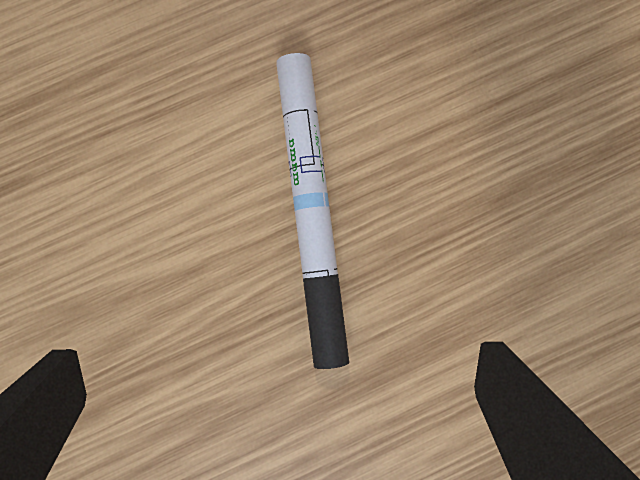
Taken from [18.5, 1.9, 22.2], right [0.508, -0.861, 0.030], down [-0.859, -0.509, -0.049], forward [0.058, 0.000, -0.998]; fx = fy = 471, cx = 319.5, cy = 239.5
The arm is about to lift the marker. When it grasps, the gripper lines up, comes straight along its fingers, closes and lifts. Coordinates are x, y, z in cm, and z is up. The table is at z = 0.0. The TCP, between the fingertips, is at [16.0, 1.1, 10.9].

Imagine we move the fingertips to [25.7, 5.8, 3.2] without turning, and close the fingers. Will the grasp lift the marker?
No

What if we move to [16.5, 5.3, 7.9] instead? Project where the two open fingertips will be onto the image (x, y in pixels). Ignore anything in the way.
[17, 262] and [329, 259]

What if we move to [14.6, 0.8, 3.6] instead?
[158, 365] and [397, 361]

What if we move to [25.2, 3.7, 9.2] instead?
[208, 25] and [535, 26]

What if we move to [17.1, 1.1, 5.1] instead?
[174, 310] and [432, 306]

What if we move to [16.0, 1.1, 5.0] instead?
[160, 334] and [417, 330]
